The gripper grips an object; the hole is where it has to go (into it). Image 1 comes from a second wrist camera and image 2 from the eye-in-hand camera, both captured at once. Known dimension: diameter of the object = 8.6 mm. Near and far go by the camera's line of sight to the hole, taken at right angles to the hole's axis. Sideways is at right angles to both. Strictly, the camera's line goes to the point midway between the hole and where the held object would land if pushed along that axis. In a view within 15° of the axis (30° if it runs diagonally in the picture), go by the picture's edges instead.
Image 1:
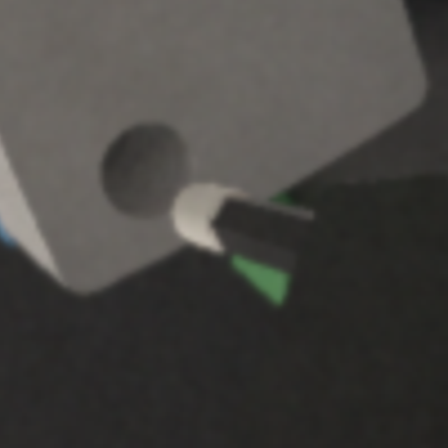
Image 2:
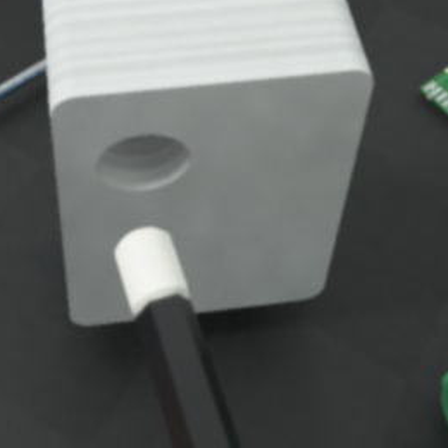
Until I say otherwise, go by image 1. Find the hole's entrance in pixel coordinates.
(148, 171)
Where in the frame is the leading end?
(199, 211)
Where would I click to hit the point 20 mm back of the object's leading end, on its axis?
(275, 235)
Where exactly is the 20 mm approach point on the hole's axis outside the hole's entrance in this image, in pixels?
(221, 211)
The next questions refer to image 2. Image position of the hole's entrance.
(143, 163)
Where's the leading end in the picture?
(140, 240)
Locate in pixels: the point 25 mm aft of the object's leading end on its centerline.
(192, 401)
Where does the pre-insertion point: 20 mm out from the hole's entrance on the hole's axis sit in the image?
(159, 277)
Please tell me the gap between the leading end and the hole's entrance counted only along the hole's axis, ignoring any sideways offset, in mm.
14 mm
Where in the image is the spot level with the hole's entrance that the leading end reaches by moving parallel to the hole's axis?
(131, 162)
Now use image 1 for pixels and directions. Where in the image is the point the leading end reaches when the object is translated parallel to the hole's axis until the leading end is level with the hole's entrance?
(150, 183)
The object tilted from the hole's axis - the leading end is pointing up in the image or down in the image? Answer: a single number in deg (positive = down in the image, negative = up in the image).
5
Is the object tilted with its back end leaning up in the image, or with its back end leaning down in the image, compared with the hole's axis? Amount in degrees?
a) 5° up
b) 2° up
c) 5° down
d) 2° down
a
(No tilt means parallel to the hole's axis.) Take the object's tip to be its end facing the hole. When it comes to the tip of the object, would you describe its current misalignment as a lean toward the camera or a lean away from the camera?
Away
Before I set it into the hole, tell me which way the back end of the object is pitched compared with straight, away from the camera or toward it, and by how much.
Toward the camera by 8°
